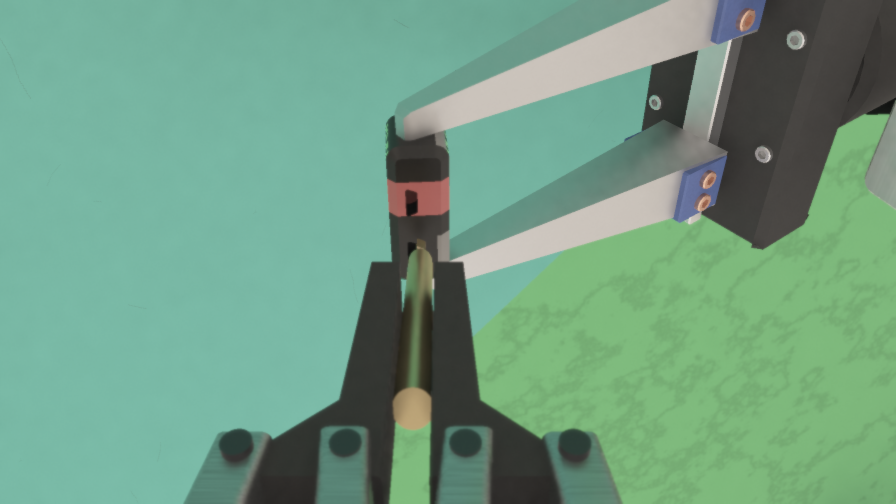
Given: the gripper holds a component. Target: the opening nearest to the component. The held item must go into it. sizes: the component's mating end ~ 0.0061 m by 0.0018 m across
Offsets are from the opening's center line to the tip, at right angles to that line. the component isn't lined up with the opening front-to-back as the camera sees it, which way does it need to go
back, away from the camera

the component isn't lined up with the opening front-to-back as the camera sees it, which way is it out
forward, toward the camera

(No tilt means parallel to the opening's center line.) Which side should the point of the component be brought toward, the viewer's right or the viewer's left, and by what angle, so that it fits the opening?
The viewer's left, 4°

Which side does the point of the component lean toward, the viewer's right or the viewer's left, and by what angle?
The viewer's right, 4°

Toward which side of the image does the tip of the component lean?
Right

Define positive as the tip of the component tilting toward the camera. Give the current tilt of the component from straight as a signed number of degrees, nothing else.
-2

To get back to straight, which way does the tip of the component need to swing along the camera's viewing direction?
Toward the camera

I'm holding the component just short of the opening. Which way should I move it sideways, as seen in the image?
Left.

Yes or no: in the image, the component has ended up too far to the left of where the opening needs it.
No
